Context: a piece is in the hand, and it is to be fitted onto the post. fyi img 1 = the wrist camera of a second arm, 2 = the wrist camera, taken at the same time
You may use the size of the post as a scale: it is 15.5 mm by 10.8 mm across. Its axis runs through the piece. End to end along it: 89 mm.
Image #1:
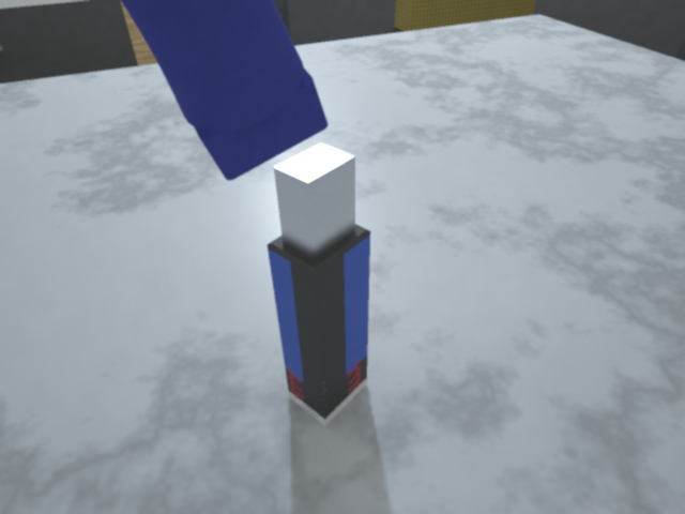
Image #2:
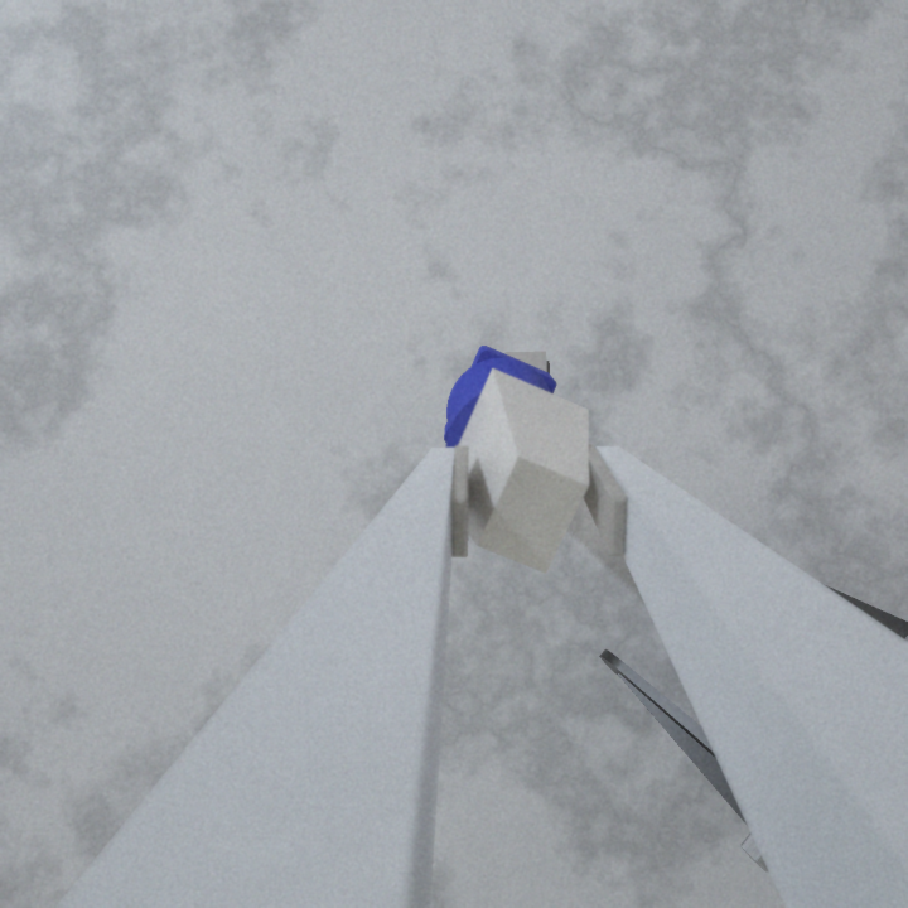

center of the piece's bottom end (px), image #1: (263, 130)
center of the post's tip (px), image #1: (314, 161)
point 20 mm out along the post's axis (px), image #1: (309, 71)
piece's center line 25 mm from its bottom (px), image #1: (210, 21)
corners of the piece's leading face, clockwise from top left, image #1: (201, 133), (294, 83), (330, 127), (228, 183)
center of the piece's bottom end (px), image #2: (497, 403)
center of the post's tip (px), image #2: (526, 380)
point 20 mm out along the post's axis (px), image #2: (531, 362)
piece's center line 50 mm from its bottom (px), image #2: (512, 450)
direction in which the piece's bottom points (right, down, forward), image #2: [-0.03, -0.24, 0.97]
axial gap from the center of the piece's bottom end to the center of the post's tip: 8 mm
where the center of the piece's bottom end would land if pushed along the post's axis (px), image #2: (496, 408)
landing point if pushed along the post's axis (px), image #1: (267, 163)

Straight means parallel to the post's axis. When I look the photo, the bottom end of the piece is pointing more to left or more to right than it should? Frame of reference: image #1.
right

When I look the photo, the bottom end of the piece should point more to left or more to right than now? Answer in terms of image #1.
left

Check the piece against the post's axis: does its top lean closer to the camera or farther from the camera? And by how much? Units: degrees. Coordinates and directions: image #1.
closer, 16°

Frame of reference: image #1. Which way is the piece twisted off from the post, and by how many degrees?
Clockwise, 24°

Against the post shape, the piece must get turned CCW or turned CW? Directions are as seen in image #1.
CCW

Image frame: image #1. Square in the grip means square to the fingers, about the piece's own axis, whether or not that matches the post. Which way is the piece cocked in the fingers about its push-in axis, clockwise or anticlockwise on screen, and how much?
clockwise, 24°

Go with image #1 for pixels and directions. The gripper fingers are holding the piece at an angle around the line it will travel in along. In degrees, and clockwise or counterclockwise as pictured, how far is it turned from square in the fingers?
24 degrees, clockwise

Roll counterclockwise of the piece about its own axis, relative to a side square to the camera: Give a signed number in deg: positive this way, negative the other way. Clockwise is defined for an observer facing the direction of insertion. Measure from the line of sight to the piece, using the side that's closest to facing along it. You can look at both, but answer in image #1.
+5

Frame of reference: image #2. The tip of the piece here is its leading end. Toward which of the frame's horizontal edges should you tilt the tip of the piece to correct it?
Toward the bottom edge

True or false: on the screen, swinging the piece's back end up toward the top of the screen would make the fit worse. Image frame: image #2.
False
